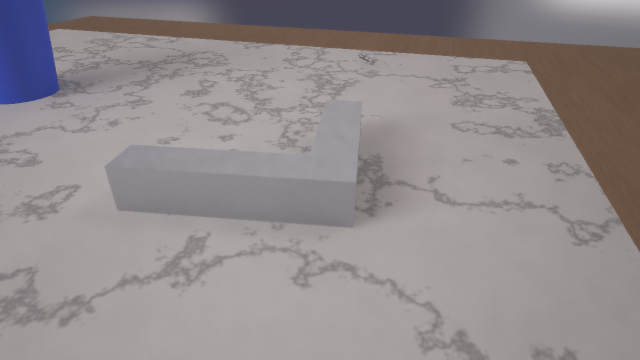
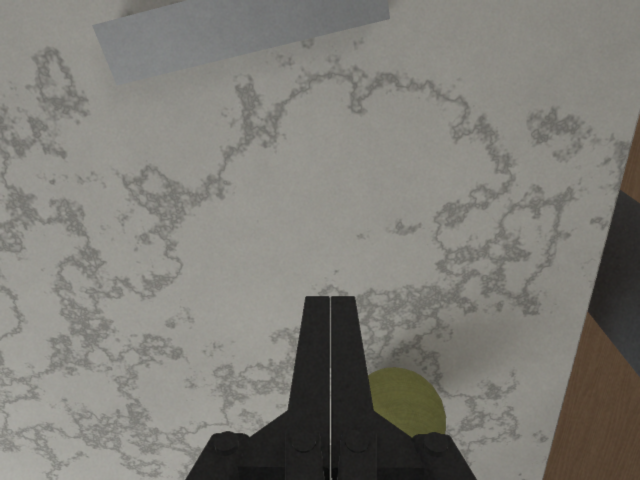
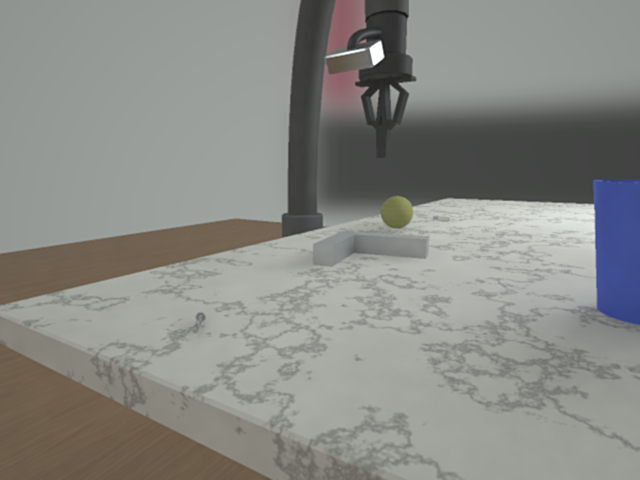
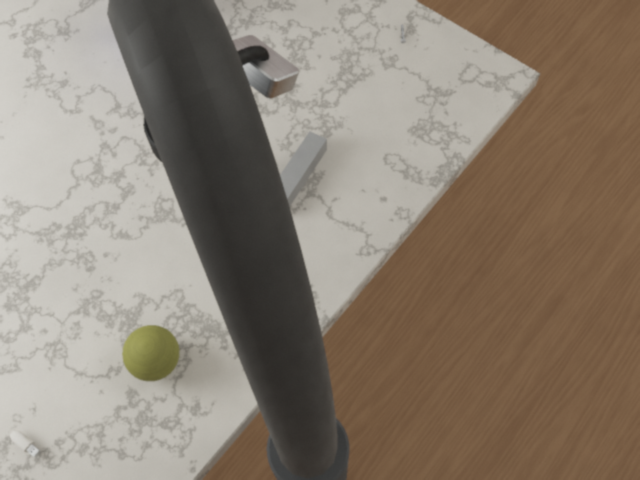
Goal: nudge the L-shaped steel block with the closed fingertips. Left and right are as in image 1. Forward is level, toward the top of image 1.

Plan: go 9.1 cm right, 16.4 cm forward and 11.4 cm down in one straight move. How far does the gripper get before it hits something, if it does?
All the way
